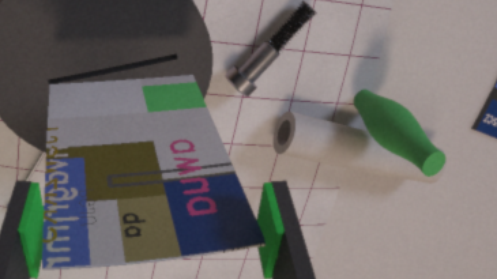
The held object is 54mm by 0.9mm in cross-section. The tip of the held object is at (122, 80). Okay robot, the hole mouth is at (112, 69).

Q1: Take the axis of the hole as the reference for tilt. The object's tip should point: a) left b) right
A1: b
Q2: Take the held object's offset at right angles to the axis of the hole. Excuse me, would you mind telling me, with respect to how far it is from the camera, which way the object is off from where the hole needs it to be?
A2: Too near the camera
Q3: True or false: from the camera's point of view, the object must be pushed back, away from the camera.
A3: True
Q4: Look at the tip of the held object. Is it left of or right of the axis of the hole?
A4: right
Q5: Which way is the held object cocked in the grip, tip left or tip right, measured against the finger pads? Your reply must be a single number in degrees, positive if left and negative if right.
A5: 8
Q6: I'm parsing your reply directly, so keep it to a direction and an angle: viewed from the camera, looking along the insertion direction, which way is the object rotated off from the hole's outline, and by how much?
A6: clockwise 10°
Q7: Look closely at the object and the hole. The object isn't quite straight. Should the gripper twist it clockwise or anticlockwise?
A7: anticlockwise
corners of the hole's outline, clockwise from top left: (47, 79), (176, 53), (177, 59), (48, 85)
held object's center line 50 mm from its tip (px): (138, 166)
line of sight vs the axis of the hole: 29 degrees
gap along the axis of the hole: 22.2 mm
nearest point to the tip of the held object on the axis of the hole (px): (114, 98)
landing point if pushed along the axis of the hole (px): (119, 53)
